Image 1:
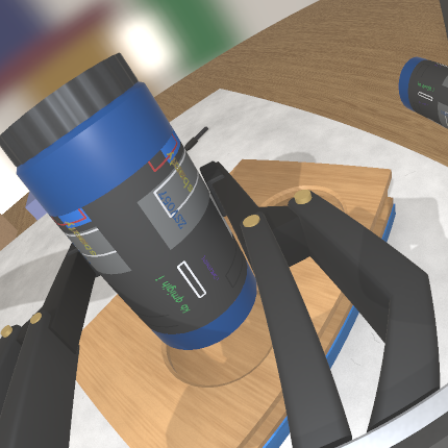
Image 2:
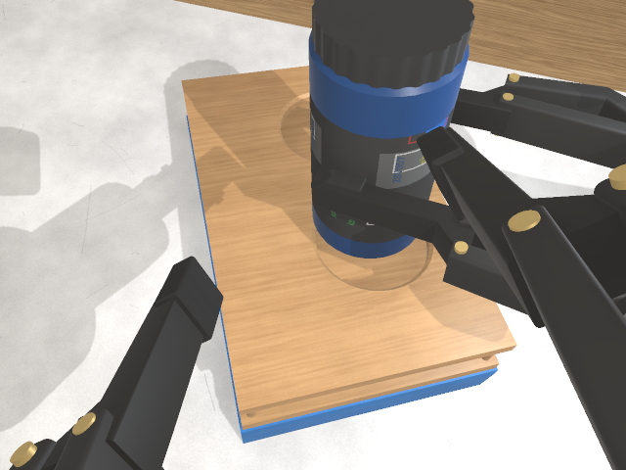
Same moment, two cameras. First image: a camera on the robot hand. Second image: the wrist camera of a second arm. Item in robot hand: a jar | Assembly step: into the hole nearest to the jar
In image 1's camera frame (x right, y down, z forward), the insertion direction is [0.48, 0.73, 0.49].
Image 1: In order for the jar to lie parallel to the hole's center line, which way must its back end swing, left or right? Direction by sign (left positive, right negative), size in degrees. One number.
-1

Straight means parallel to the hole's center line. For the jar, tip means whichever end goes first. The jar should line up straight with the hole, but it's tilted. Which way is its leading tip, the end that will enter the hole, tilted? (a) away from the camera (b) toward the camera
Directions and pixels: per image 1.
b

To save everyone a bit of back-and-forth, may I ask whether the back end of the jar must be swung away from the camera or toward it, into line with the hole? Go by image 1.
Toward

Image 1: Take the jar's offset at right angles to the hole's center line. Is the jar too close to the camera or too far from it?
Too far
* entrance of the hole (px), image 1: [217, 329]
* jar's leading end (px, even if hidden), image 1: [204, 303]
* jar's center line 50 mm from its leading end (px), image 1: [153, 231]
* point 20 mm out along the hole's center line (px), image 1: [203, 308]
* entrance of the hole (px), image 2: [372, 236]
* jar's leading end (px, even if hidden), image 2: [367, 213]
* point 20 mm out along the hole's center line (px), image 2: [378, 214]
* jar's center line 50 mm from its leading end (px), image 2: [375, 146]
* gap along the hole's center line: 16.7 mm
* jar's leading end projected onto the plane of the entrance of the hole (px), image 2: [362, 232]
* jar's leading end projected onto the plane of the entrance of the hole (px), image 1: [216, 320]

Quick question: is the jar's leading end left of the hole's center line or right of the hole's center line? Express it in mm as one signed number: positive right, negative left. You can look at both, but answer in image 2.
-5.9

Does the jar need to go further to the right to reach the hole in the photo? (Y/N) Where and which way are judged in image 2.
Y
